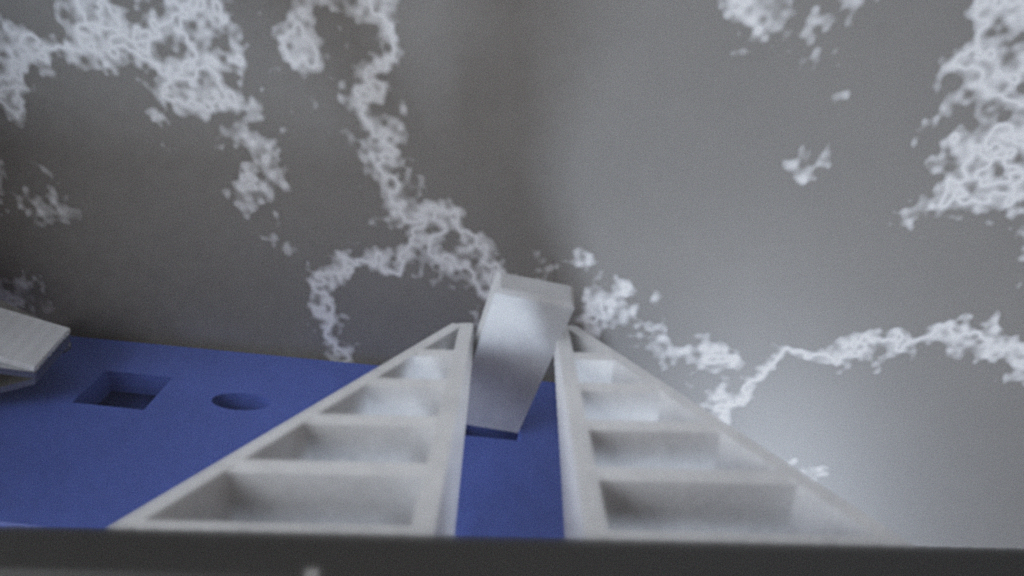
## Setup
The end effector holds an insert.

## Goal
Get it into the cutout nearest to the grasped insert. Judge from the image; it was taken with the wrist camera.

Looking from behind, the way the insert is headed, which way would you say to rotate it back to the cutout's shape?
Clockwise.
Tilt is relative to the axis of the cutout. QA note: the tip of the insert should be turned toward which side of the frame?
Right
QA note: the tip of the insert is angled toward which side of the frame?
Left
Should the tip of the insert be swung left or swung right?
It should be swung right.
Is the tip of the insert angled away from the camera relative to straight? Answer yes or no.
yes
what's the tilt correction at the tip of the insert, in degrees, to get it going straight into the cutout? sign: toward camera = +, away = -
+16°
